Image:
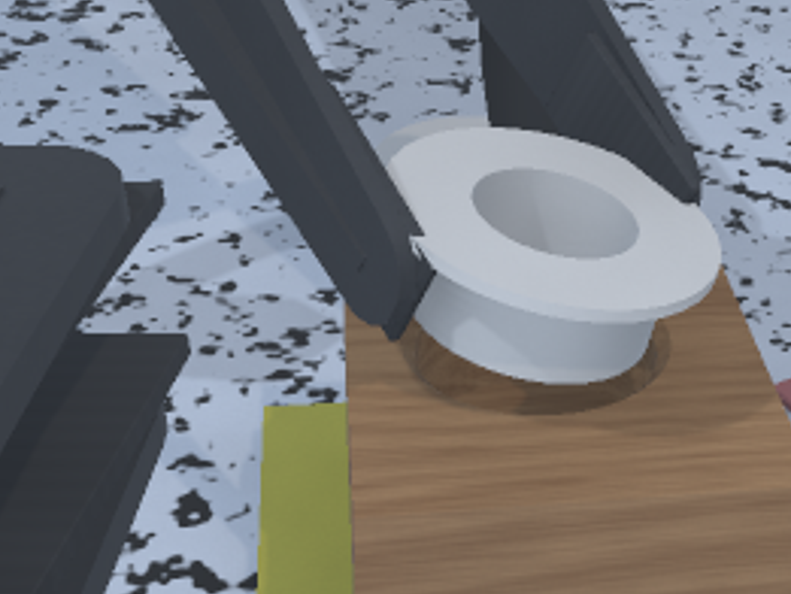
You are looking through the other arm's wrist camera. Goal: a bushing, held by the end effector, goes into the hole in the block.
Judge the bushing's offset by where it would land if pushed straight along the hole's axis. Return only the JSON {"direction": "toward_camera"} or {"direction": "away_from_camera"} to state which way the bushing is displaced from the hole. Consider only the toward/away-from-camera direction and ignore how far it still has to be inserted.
{"direction": "toward_camera"}
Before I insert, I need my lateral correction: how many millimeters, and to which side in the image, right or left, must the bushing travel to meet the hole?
1 mm, right
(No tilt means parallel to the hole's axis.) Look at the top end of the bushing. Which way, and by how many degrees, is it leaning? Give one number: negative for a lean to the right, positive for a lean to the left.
-12°
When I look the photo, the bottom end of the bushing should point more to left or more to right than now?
right
